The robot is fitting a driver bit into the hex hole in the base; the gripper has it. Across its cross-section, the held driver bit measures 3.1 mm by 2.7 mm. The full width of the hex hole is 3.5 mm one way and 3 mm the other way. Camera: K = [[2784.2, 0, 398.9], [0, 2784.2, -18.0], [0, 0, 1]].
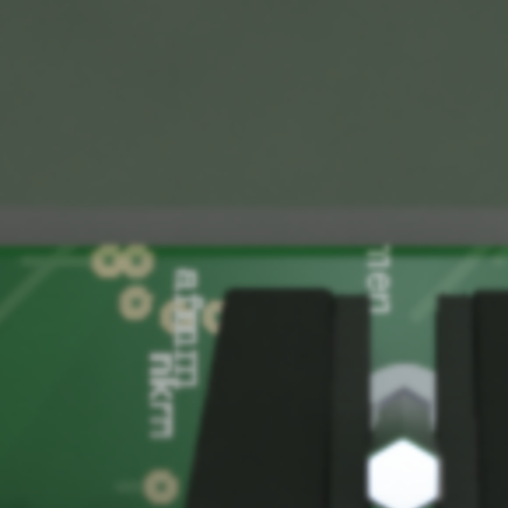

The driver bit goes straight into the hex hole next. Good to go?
Yes. It's lined up and straight, so guide it straight in.

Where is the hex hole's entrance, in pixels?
(404, 417)

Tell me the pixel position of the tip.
(403, 424)

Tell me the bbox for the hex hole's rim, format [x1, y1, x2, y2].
[376, 388, 431, 447]

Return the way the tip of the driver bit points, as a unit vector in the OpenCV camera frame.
[0.00, 0.11, 0.99]

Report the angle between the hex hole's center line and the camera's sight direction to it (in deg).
2

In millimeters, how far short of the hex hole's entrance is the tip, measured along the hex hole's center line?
Unclear when looking along the axis: probably 4 to 21 mm. A look from the side would help.

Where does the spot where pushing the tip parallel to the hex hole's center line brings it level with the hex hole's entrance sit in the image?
(403, 417)

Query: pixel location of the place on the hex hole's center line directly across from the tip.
(403, 424)

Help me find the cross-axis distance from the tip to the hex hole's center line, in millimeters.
0.0
